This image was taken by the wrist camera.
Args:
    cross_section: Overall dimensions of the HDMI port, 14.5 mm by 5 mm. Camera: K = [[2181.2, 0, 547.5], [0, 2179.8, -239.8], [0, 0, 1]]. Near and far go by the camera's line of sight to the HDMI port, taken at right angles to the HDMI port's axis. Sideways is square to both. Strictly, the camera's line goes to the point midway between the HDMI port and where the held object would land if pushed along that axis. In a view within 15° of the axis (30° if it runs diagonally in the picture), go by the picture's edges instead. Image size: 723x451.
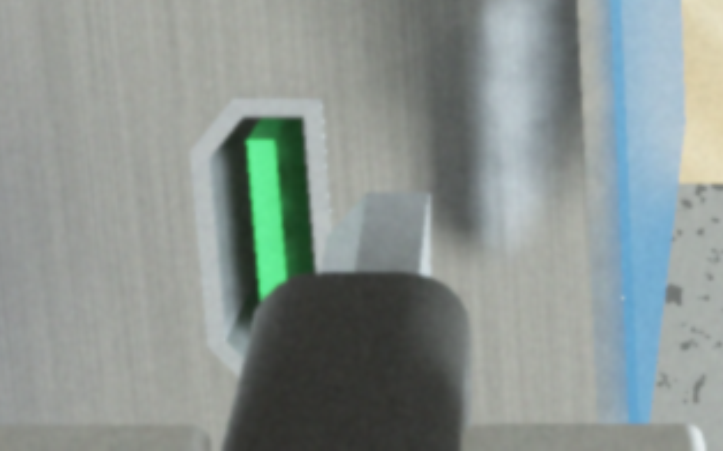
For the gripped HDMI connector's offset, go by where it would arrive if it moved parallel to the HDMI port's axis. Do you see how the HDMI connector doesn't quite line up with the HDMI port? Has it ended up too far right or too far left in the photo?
It's ended up too far right.

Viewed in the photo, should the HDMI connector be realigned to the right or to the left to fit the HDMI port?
Left

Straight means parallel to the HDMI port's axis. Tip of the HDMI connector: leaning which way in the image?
Left

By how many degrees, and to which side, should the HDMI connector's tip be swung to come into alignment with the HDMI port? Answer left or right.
6 degrees, right

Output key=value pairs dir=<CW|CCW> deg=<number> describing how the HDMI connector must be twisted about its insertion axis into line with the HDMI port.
dir=CCW deg=3

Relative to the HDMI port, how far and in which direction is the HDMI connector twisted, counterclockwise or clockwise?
It's twisted 3° clockwise.

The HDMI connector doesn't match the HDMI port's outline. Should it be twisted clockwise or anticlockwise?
anticlockwise

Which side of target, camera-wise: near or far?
Near.

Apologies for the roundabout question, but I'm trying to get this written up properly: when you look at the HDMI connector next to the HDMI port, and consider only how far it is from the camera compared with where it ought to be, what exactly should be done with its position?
Move it farther from the camera

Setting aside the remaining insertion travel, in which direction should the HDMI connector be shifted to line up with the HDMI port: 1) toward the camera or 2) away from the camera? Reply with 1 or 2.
2
